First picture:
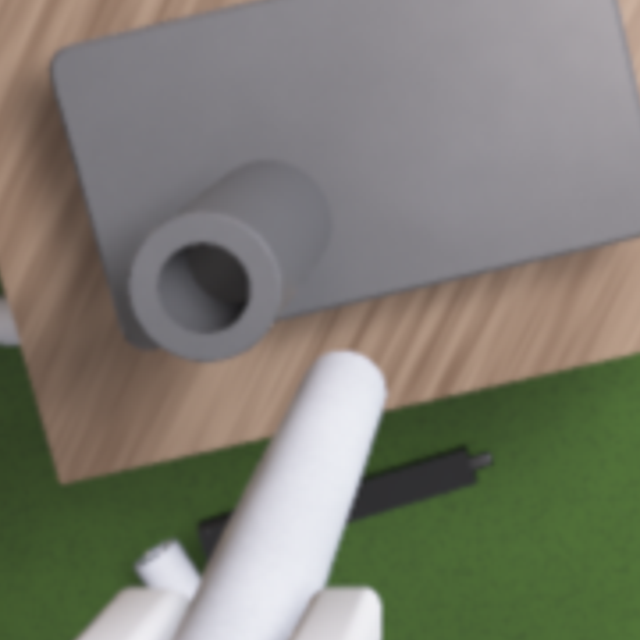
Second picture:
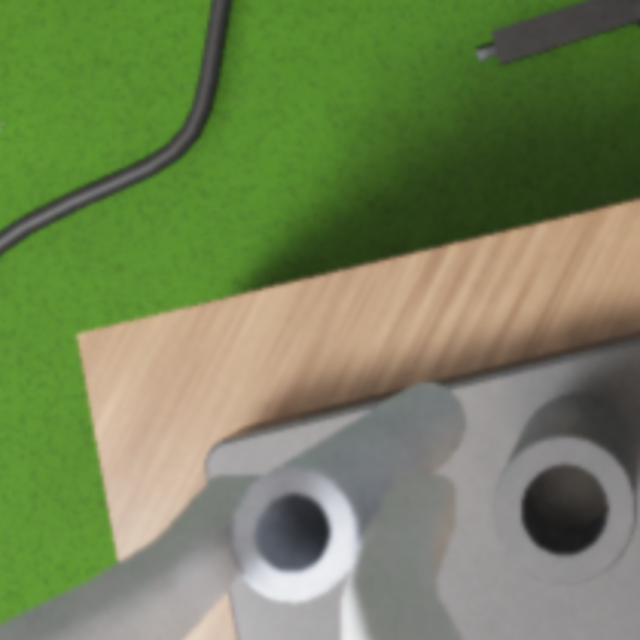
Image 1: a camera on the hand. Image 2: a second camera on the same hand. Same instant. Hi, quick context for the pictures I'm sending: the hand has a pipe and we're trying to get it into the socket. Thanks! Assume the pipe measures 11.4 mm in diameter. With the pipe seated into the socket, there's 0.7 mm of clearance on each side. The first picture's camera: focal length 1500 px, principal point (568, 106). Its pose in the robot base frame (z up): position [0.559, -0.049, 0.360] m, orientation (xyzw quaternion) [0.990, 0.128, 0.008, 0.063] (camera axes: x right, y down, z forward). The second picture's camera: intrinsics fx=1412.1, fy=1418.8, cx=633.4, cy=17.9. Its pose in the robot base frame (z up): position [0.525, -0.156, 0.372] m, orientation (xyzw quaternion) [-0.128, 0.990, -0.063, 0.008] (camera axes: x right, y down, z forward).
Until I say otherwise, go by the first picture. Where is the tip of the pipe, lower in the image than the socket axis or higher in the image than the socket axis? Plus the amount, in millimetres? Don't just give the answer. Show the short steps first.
Tip at (342, 392), socket at (204, 288)
Gap along the axis ≈ 5.4 mm
Pushed straight in, it lands at (348, 380)
Its miss has a component of 91.7 px toward the bottom of the picture
Scale that way ≈ 7.11 px/mm
Offset = 91.7 / 7.11 = 12.9 mm
Answer: 12.9 mm lower
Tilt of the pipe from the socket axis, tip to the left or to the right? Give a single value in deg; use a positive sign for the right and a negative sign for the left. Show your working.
Tip at (342, 392)
50 mm back along its center line: (272, 563)
If it were straight, that would be at (268, 548)
The difference has a component of 2.8 px to the right
At about 9.9 px/mm, that's 2.8 / 9.9 = 0.3 mm
Its back end leans asin(0.3 / 50) = 0° that way
Answer: 0
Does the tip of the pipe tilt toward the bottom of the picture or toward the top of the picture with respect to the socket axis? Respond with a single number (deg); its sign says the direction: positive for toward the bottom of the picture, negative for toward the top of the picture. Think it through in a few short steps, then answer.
Tip at (342, 392)
50 mm back along its center line: (272, 563)
If it were straight, that would be at (268, 548)
The difference has a component of 15.2 px toward the bottom of the picture
At about 9.45 px/mm, that's 15.2 / 9.45 = 1.6 mm
Its back end leans asin(1.6 / 50) = 2° that way, so its tip points toward the top of the picture
Answer: -2
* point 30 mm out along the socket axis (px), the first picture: (141, 351)
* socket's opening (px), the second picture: (564, 509)
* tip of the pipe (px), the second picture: (426, 423)
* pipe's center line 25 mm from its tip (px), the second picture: (396, 448)
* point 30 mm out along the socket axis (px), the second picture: (552, 562)
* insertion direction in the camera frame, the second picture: [0.00, 0.13, 0.99]
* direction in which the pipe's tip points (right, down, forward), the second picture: [0.01, 0.16, 0.99]
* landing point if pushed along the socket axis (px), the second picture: (431, 417)
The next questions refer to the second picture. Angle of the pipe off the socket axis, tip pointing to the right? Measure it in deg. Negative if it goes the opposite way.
0
